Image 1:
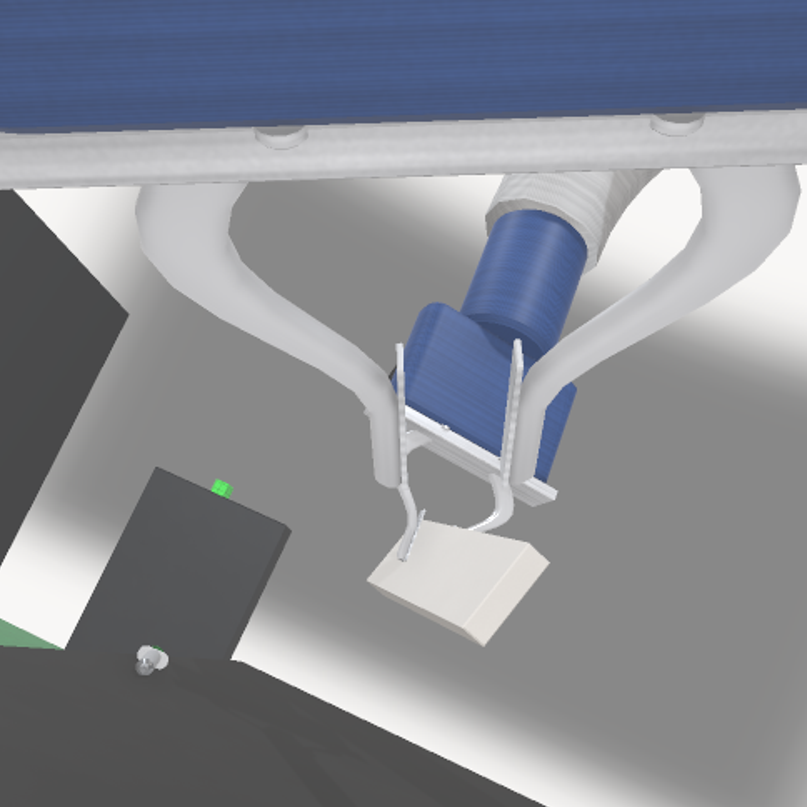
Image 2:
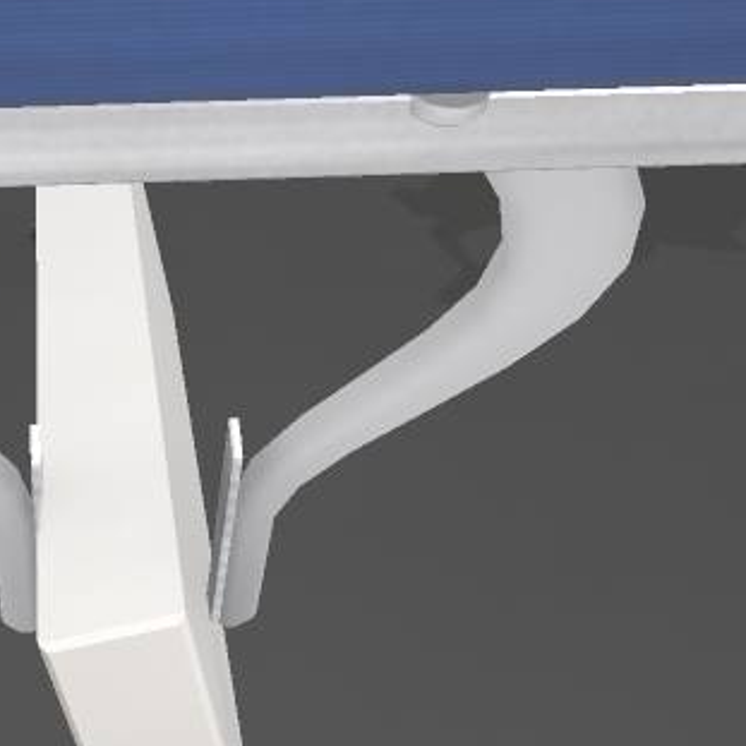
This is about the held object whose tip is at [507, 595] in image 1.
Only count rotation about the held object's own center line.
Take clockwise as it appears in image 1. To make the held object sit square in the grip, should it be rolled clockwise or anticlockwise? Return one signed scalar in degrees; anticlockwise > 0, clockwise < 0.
14.2
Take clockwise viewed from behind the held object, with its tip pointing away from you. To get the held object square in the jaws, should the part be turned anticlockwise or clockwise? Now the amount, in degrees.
14.2° clockwise
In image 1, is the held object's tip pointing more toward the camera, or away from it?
Toward
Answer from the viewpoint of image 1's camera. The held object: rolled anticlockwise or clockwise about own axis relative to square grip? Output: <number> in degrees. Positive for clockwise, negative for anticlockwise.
14.2
